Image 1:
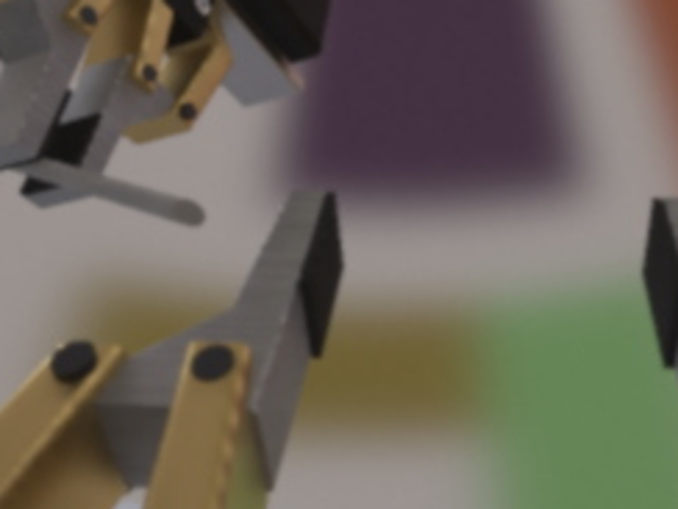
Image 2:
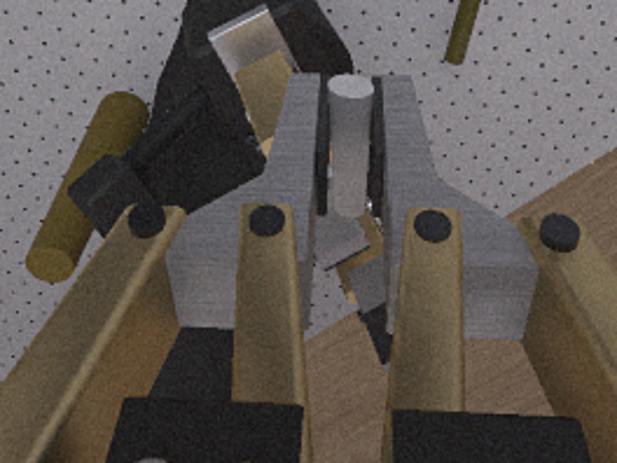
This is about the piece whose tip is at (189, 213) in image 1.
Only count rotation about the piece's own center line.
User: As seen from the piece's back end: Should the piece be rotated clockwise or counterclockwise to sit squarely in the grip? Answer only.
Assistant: counterclockwise
